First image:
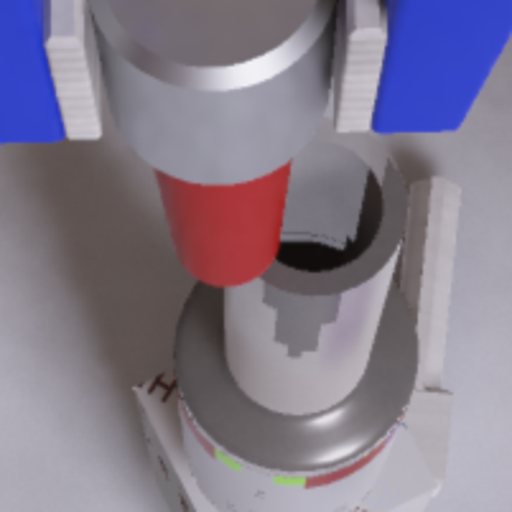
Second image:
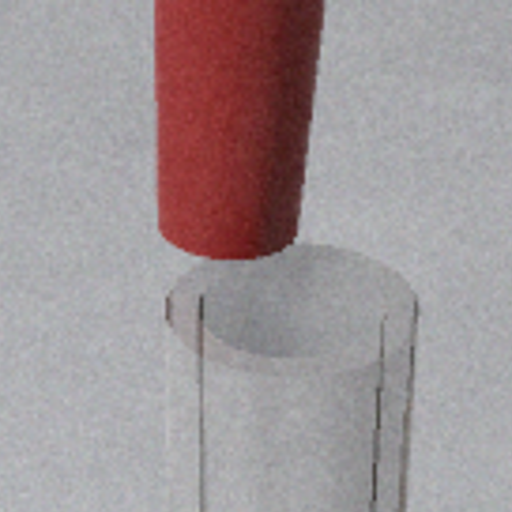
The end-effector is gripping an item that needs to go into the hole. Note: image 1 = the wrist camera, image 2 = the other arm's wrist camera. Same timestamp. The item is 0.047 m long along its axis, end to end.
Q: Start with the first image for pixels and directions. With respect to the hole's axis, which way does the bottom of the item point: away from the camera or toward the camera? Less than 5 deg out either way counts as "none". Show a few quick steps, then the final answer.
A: Bottom at [226, 235]
30 mm back along its center line: [218, 83]
If it were straight, that would be at [224, 100]
The difference has a component of 17.6 px away from the camera
At about 13.65 px/mm, that's 17.6 / 13.65 = 1.3 mm
Its back end leans asin(1.3 / 30) = 2° that way, so its bottom points toward the camera
=> none
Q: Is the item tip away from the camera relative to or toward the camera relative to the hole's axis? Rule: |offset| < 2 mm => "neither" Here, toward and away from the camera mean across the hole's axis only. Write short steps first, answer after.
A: The first image: bottom at [226, 235], hole at [315, 205]
The second image: bottom at [228, 225], hole at [291, 307]
Let g be the gap along the axis, d the offset away from the first image's camera, and s the offset to the right in the first image
s ≈ -7.5 mm
In the first image it looks -3.4 mm out along the axis: 0.33 g + 0.94 d + 0.07 s = -3.4
In the second image it looks 5.2 mm out along the axis: 0.86 g + 0.04 d - 0.52 s = 5.2
Solving: g = 1.7 mm, d = -3.6 mm
=> toward
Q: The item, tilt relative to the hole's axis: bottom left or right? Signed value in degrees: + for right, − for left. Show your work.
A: Bottom at [226, 235]
30 mm back along its center line: [218, 83]
If it were straight, that would be at [224, 100]
The difference has a component of 7.2 px left
At about 14.25 px/mm, that's 7.2 / 14.25 = 0.5 mm
Its back end leans asin(0.5 / 30) = 1° that way, so its bottom points right
=> 1
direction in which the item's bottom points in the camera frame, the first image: [0.02, 0.17, 0.98]
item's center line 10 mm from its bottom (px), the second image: [235, 80]
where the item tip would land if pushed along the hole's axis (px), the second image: [227, 248]
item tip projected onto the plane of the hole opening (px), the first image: [226, 241]
